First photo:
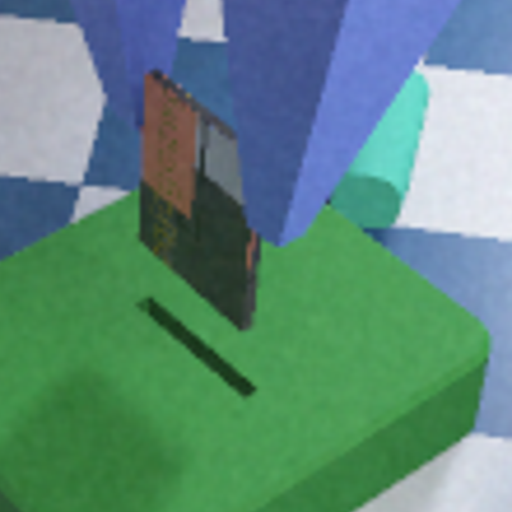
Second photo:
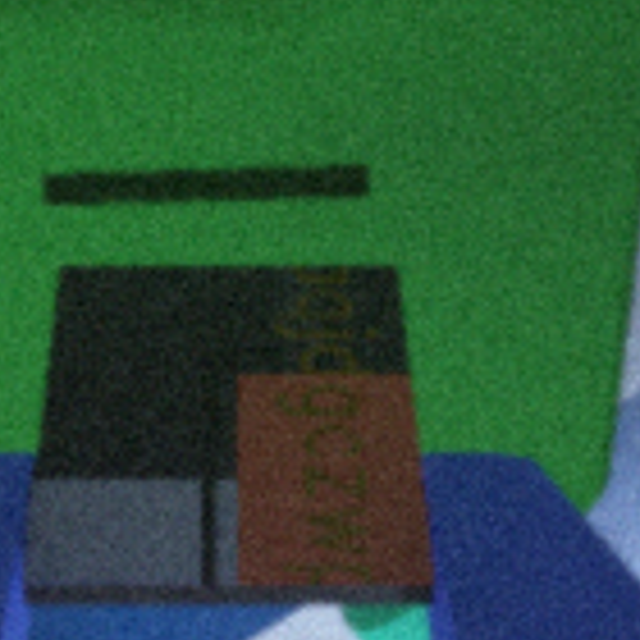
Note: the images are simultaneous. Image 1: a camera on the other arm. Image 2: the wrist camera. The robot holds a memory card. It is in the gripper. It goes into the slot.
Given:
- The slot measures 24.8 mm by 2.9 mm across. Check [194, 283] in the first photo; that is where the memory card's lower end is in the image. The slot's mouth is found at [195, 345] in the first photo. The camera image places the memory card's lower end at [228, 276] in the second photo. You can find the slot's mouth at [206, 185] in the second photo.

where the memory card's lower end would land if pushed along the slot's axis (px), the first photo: [190, 338]
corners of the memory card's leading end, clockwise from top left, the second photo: [59, 264], [398, 264], [396, 288], [60, 288]
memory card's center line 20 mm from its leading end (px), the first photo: [201, 180]

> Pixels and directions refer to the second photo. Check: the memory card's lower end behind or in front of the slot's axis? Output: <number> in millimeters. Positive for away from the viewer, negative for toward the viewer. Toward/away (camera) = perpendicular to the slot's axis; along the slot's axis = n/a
0
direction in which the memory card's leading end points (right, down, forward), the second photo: [0.00, -0.64, 0.77]
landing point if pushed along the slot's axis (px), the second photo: [228, 189]
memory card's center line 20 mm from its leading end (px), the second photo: [228, 460]
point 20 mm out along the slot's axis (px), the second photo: [203, 346]
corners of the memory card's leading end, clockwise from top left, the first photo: [138, 241], [149, 235], [253, 327], [242, 334]

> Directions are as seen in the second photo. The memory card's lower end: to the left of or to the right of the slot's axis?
right
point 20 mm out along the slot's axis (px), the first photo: [202, 247]
